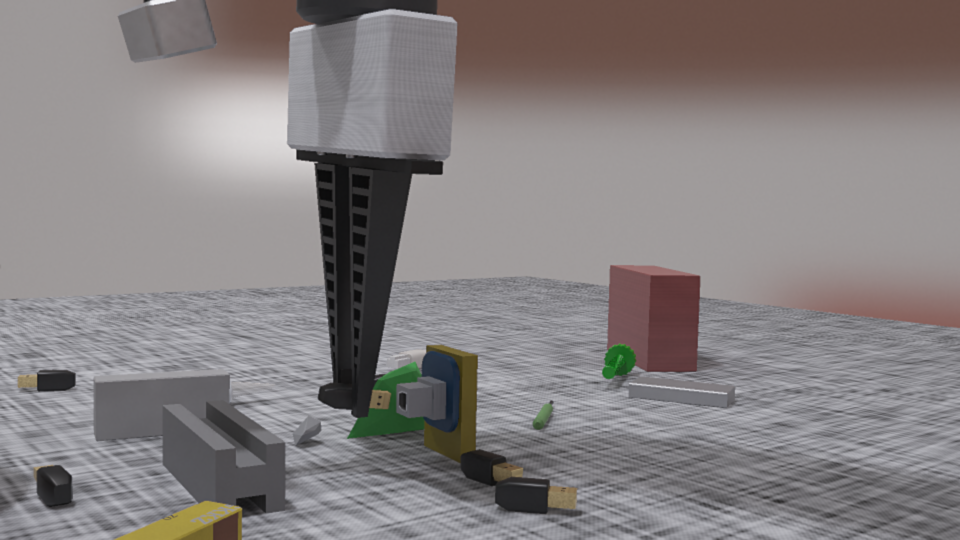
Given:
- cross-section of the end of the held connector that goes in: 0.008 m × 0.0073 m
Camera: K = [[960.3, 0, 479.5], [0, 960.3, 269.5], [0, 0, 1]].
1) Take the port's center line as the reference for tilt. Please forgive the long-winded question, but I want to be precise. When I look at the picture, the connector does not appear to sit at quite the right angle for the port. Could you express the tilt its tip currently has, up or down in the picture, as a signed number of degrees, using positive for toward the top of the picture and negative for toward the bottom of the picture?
-9°
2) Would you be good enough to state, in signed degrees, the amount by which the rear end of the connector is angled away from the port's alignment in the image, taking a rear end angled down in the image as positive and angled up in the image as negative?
-9°
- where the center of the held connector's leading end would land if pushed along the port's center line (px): (406,397)
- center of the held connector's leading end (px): (386,399)
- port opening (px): (402,400)
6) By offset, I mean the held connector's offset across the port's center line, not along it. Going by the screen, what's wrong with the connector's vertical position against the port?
It's high
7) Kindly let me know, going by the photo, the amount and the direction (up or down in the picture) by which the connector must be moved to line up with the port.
Down, 2 mm
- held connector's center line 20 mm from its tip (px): (349,396)
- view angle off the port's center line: 63°
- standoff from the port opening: 11 mm
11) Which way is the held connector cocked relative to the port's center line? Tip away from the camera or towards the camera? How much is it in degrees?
0°
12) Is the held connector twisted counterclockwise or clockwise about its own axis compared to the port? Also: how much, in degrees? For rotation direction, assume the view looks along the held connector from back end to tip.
Unclear from this view: probably between 26° clockwise and 3° counterclockwise. A closer look or another angle would help.
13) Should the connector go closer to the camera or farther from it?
Farther
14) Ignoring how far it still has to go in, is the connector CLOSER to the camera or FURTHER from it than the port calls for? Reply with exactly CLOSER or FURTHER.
CLOSER
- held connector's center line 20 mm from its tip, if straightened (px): (350,403)
